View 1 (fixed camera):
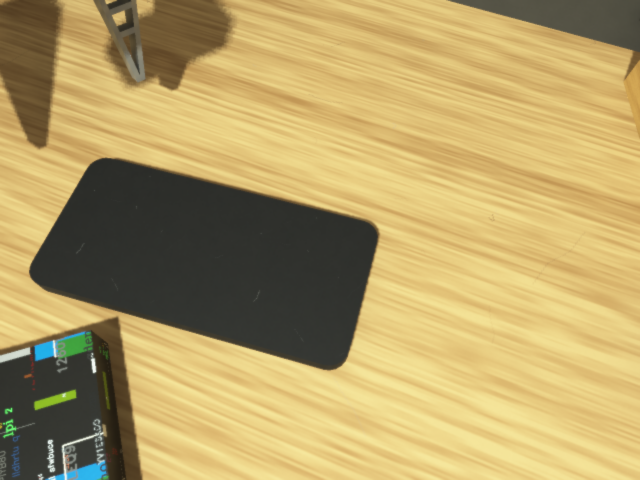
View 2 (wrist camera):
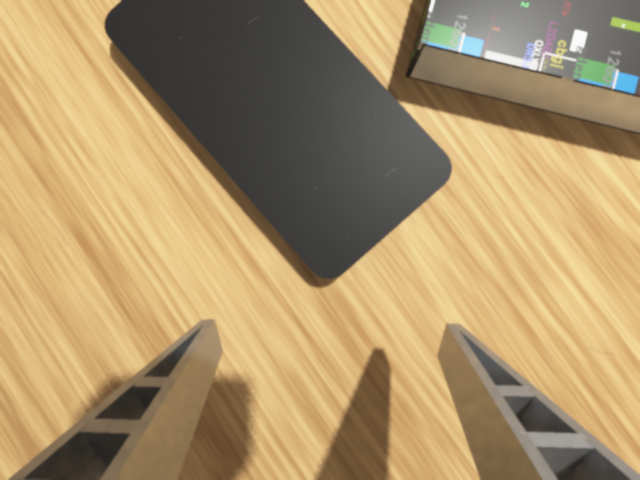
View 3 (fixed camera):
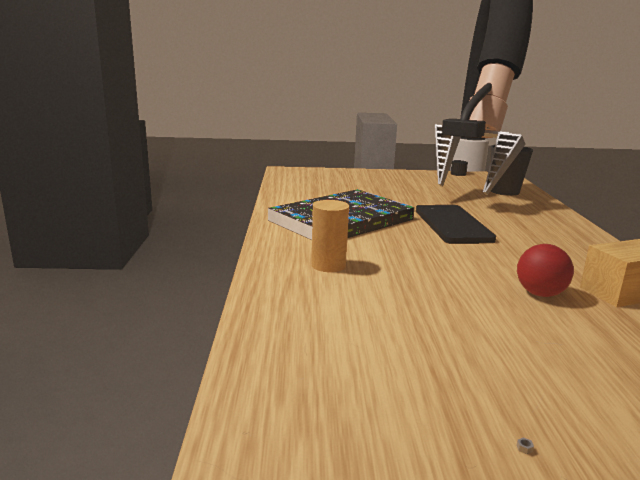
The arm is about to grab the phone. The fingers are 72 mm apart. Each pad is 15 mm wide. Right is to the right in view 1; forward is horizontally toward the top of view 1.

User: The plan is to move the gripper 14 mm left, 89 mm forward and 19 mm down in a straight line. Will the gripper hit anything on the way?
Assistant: Yes
